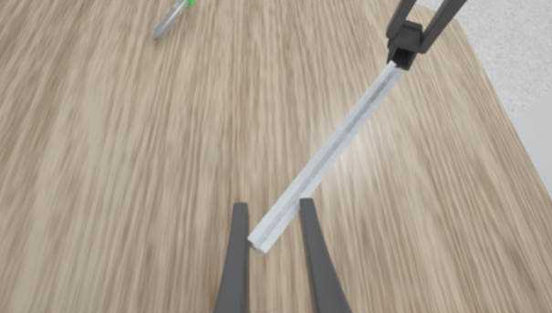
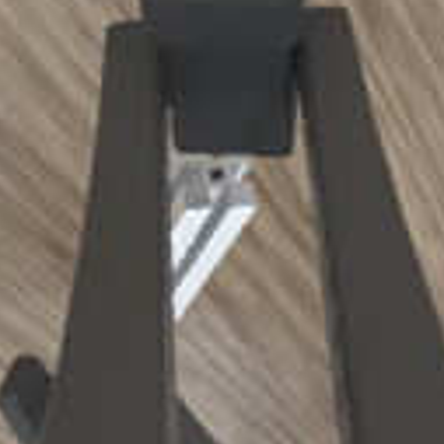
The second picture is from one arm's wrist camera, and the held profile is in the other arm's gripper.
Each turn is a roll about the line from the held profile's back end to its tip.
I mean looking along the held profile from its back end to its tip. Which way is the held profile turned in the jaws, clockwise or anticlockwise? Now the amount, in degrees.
20° clockwise
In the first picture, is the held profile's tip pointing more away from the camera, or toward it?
away
